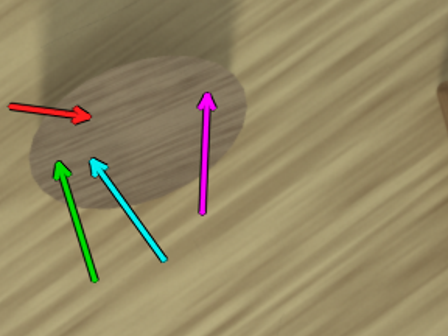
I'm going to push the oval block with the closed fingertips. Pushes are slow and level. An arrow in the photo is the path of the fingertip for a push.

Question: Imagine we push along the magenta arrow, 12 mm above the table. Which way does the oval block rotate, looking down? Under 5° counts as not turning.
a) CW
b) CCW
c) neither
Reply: b
